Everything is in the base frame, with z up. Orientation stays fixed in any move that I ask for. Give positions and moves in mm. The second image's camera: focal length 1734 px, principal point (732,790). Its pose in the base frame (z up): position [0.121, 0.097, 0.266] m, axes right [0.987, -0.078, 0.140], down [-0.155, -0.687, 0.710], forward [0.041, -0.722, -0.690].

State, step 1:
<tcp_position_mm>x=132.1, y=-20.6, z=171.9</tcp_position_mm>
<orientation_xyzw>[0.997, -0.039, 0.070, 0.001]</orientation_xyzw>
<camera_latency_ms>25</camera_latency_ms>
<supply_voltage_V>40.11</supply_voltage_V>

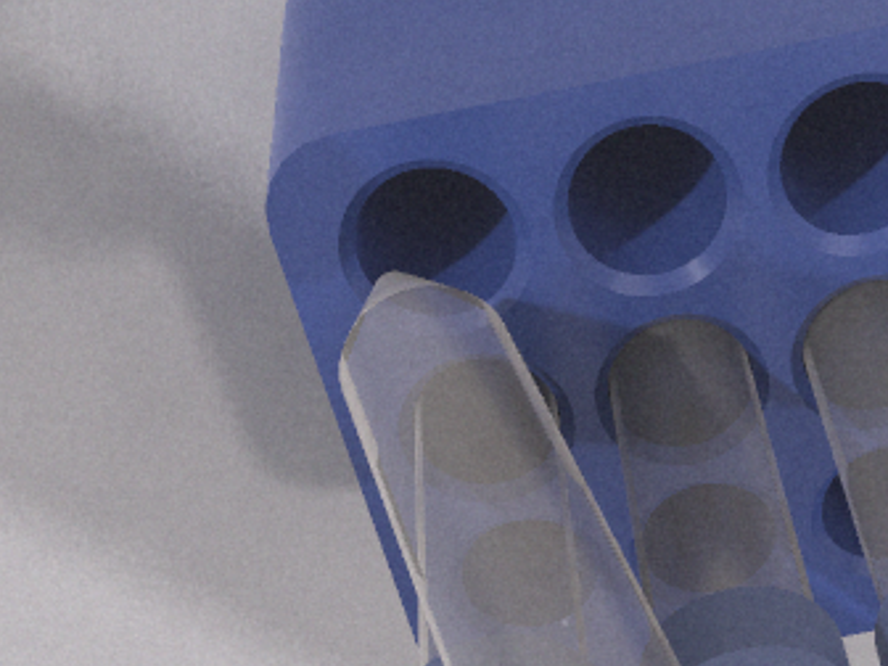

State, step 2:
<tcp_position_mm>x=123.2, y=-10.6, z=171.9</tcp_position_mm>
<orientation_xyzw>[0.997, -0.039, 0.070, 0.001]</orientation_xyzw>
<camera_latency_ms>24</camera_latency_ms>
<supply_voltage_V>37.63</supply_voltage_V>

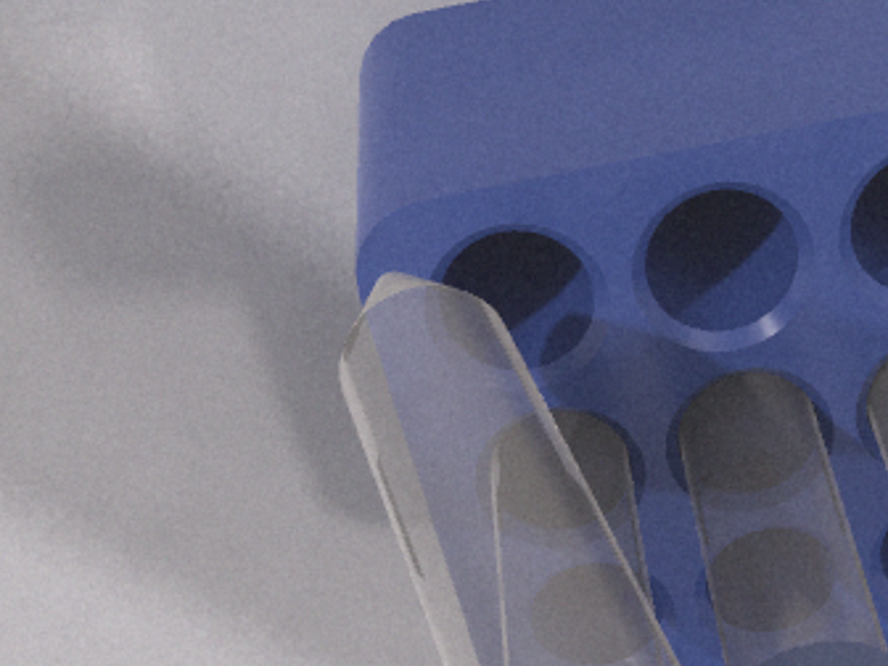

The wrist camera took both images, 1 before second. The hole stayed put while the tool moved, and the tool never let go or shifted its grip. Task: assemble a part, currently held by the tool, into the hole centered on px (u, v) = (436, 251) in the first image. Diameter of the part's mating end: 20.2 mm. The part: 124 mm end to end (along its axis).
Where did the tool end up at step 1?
x=132.1, y=-20.6, z=171.9

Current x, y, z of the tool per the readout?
x=123.2, y=-10.6, z=171.9

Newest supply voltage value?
37.63 V
